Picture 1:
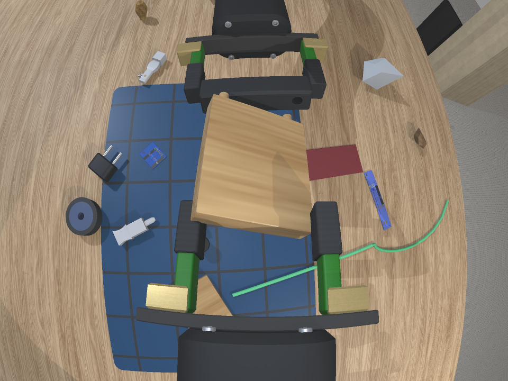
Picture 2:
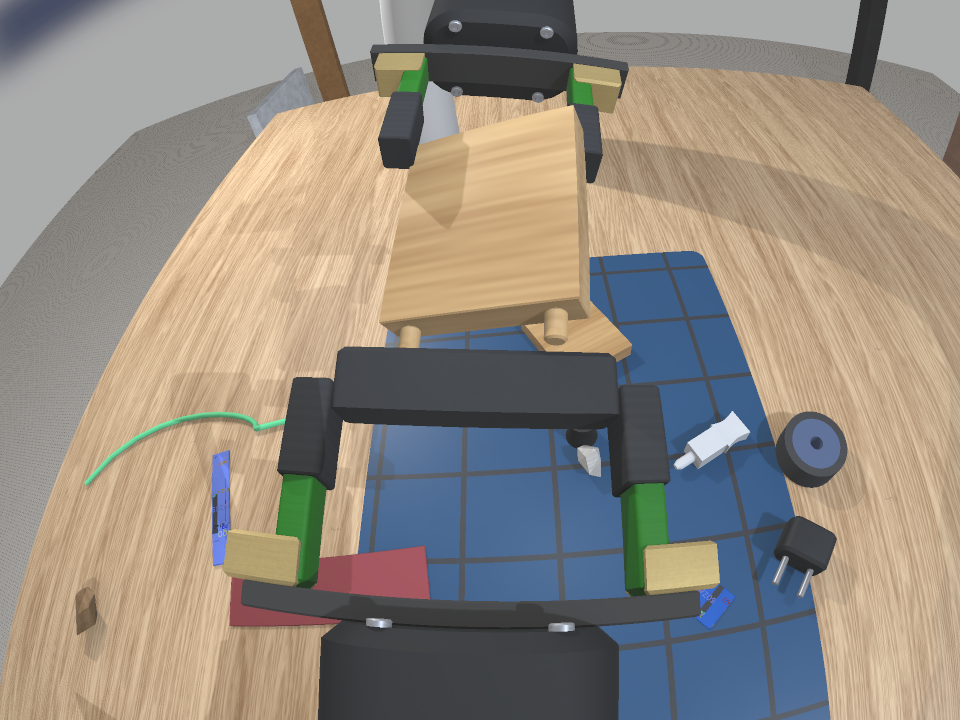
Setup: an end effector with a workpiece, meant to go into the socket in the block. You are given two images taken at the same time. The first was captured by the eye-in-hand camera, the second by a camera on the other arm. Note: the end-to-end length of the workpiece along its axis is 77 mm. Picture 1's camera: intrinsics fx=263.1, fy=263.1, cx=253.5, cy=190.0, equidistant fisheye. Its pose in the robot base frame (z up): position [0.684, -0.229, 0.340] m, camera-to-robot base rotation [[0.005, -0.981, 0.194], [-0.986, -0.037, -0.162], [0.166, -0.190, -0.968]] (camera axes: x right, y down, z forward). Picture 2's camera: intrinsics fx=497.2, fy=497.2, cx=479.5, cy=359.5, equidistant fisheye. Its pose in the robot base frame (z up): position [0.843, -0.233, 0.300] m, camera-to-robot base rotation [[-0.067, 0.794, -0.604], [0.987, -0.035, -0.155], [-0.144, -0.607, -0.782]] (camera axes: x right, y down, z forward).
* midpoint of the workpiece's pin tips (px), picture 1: (256, 105)
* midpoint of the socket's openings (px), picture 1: (263, 101)
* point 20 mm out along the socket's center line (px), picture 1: (265, 125)
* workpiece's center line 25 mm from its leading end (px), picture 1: (256, 136)
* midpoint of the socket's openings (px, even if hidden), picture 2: (460, 357)
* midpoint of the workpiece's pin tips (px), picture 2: (476, 349)
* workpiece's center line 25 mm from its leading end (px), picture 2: (484, 265)
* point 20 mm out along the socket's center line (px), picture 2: (463, 288)
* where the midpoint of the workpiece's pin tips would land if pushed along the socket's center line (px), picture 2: (476, 358)
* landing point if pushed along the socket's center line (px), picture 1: (256, 102)
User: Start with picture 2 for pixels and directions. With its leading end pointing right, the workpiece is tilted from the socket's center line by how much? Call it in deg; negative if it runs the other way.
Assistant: -3
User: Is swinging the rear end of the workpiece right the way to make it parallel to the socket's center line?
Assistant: no
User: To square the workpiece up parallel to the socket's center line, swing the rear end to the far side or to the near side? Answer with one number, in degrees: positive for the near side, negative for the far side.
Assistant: 0
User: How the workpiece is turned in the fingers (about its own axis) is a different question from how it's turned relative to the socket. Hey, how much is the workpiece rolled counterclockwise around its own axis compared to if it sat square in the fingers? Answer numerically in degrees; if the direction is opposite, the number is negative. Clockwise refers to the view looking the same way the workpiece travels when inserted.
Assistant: -25
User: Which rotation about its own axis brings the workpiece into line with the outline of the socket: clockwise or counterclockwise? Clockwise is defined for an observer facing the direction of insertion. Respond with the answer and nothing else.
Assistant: counterclockwise
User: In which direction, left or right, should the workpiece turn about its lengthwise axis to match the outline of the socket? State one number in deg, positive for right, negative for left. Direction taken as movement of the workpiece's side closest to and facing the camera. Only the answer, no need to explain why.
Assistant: +25
